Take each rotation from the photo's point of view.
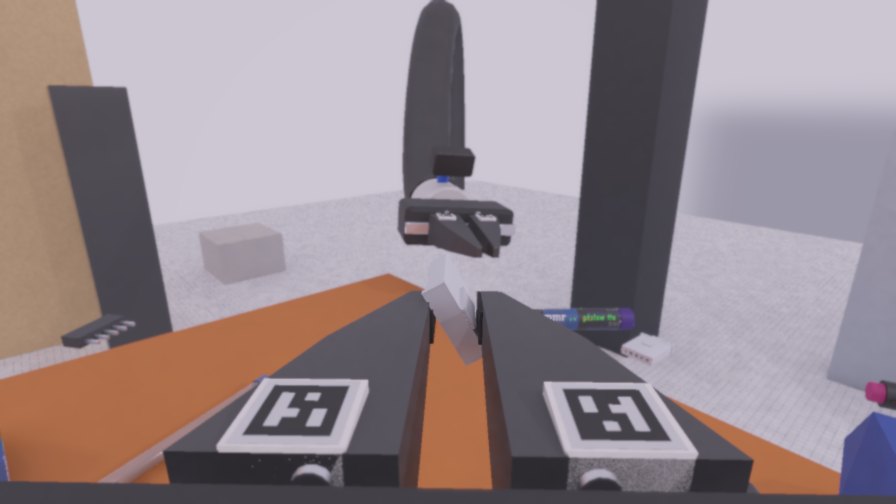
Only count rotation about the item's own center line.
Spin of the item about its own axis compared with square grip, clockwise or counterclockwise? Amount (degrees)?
29 degrees counterclockwise
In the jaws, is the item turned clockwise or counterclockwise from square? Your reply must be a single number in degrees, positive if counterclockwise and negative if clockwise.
29
